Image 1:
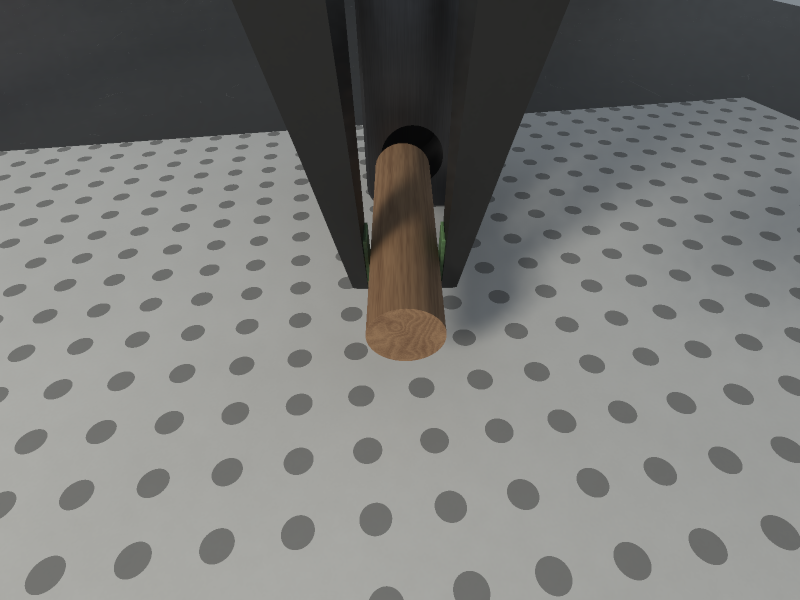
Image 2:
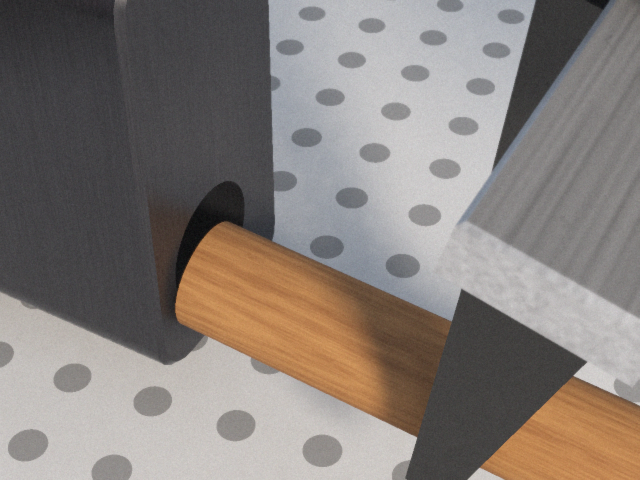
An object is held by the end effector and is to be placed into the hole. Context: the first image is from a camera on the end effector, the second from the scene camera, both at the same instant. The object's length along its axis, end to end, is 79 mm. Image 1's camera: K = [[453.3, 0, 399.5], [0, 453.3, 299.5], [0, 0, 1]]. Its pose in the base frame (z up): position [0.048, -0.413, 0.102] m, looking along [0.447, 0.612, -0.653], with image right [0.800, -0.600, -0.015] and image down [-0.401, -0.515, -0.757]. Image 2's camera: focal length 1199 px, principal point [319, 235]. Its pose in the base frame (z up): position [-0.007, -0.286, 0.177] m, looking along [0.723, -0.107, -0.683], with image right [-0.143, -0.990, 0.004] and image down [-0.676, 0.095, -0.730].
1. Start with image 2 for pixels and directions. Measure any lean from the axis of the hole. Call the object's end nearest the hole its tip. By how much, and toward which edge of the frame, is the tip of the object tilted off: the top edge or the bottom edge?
3° toward the top edge
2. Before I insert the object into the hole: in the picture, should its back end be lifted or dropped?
Lifted
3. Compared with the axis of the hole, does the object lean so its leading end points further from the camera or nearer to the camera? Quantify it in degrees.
4° nearer
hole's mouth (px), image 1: [412, 156]
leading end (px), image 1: [402, 168]
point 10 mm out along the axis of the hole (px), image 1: [412, 168]
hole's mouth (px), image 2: [211, 241]
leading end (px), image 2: [206, 273]
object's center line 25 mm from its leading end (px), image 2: [333, 332]
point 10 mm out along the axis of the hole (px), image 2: [261, 261]
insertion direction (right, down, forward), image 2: [-0.88, -0.33, 0.35]
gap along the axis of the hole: 1.0 mm
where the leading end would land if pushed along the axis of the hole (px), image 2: [201, 271]
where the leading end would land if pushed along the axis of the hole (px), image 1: [402, 167]
